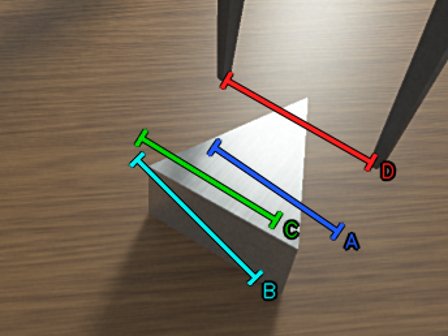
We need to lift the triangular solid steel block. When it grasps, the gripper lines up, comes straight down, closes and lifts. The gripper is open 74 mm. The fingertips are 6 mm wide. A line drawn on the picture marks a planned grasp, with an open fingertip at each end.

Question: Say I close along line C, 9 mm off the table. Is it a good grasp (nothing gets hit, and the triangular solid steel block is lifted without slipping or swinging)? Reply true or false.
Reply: false
